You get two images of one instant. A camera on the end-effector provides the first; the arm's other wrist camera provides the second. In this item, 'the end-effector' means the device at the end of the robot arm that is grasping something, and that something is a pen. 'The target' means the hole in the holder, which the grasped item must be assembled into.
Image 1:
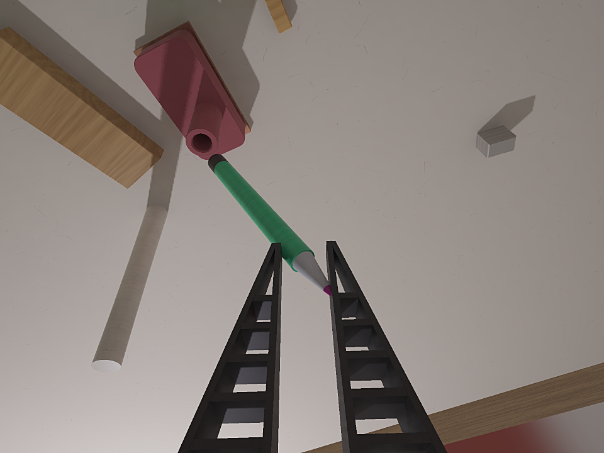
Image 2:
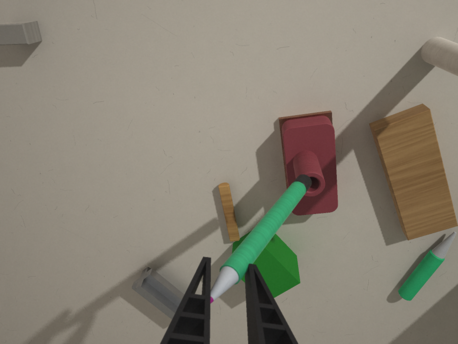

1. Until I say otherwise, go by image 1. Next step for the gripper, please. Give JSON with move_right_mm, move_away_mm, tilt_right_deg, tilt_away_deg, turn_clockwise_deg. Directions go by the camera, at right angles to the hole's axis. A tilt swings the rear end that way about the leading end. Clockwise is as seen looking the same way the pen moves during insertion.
{"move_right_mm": -9.9, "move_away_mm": -3.8, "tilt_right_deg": -21, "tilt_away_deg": 14, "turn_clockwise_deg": 0}
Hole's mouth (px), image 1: (201, 143)
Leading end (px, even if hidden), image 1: (216, 161)
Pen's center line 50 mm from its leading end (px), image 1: (249, 199)
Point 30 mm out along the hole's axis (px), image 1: (195, 170)
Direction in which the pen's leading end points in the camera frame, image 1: [-0.50, -0.51, 0.70]
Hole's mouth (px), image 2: (311, 184)
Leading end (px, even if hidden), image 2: (304, 180)
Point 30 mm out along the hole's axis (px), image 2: (316, 208)
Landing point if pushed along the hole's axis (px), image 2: (302, 173)
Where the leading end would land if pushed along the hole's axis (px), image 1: (217, 152)
